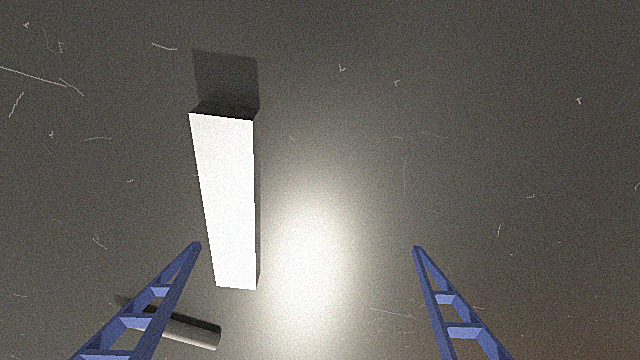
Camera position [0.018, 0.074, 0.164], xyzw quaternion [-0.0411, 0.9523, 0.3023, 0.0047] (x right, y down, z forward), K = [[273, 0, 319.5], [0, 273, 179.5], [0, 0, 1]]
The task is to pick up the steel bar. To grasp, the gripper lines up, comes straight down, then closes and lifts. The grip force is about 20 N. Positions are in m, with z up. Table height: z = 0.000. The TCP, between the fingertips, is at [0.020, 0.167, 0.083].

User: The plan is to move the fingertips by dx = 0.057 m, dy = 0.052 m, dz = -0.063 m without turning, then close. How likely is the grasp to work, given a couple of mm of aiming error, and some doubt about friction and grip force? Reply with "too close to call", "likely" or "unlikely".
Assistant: too close to call

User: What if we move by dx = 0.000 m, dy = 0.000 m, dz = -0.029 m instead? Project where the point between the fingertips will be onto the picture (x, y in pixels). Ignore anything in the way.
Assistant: [309, 204]

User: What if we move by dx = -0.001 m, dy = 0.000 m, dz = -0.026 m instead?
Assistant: [310, 207]
